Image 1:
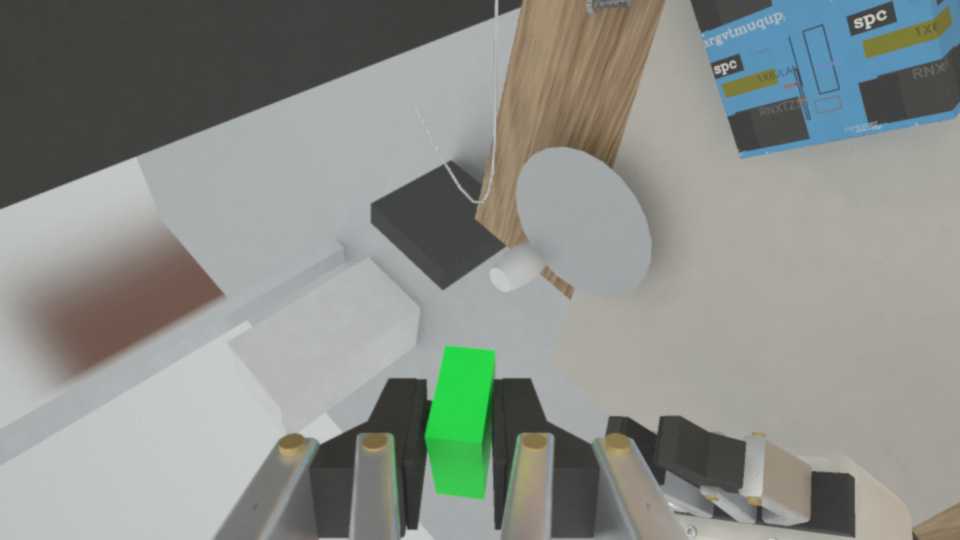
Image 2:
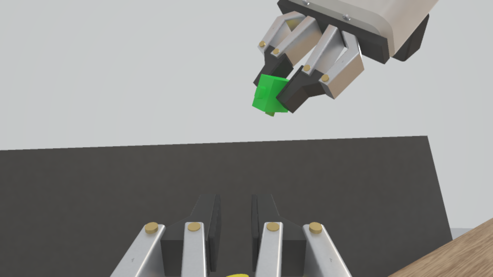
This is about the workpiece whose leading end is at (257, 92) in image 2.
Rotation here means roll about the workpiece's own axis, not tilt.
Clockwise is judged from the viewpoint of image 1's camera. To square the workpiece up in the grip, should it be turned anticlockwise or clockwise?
Anticlockwise
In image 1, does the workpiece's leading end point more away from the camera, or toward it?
Away
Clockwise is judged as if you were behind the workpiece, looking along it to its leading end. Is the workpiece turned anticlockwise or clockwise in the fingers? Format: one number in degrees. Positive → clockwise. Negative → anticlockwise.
+8.0
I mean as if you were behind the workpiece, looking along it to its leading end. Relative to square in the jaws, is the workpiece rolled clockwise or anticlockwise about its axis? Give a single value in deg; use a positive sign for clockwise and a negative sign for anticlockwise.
+8.0
